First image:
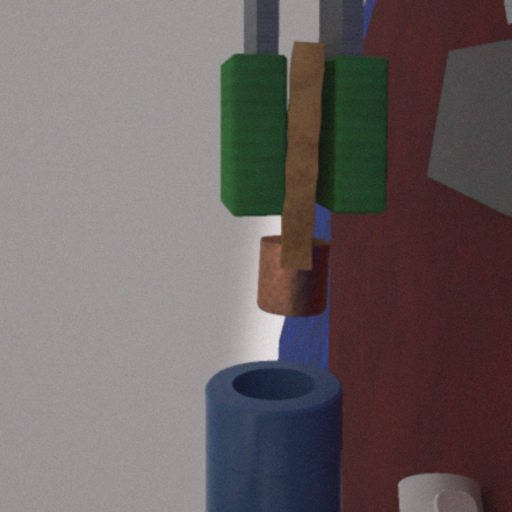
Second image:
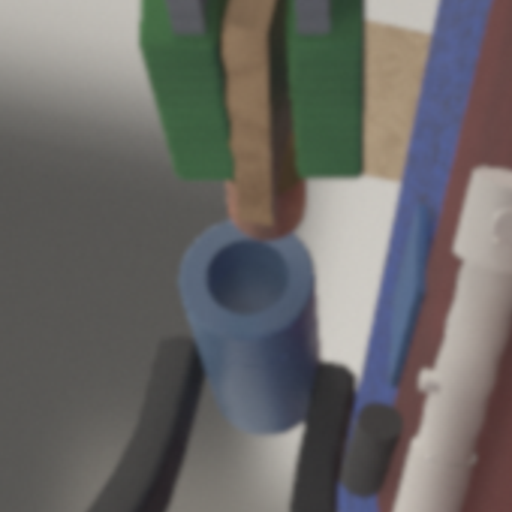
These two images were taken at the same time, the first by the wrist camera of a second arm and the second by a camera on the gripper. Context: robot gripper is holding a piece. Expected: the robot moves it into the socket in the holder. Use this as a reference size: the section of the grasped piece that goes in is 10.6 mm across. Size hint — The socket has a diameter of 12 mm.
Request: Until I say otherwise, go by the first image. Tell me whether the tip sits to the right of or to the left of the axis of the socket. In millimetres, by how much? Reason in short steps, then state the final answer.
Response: Tip at (291, 308), socket at (273, 383)
Gap along the axis ≈ 9.4 mm
Pushed straight in, it lands at (291, 369)
Its miss has a component of 17.3 px to the right
Scale that way ≈ 6.78 px/mm
Offset = 17.3 / 6.78 = 2.6 mm
Final answer: right, 2.6 mm

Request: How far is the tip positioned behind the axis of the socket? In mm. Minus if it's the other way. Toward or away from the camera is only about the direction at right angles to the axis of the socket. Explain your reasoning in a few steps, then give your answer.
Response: The first image: tip at (291, 308), socket at (273, 383)
The second image: tip at (267, 208), socket at (247, 276)
Let g be the gap along the axis, d the offset away from the first image's camera, and s the offset to the right in the first image
s ≈ 2.5 mm
In the first image it looks 10.7 mm out along the axis: 0.93 g + 0.36 d - 0.01 s = 10.7
In the second image it looks 8.3 mm out along the axis: 0.51 g + 0.79 d - 0.34 s = 8.3
Solving: g = 9.4 mm, d = 5.5 mm
Final answer: +5.5

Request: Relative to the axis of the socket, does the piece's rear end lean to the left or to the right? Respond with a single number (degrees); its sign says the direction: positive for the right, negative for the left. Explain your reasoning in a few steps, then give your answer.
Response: Tip at (291, 308)
30 mm back along its center line: (303, 109)
If it were straight, that would be at (291, 108)
The difference has a component of 11.8 px to the right
At about 6.69 px/mm, that's 11.8 / 6.69 = 1.8 mm
Its rear end leans asin(1.8 / 30) = 3° that way, so its tip points to the left
Final answer: +3
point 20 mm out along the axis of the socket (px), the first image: (273, 244)
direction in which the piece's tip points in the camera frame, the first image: [-0.06, 1.00, 0.03]
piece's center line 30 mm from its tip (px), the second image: (261, 42)
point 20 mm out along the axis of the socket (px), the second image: (231, 192)
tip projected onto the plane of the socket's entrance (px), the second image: (272, 246)

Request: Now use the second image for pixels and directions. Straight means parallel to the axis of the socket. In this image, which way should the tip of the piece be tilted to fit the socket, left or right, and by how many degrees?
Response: Right, 3 degrees

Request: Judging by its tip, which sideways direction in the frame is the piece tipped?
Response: Left
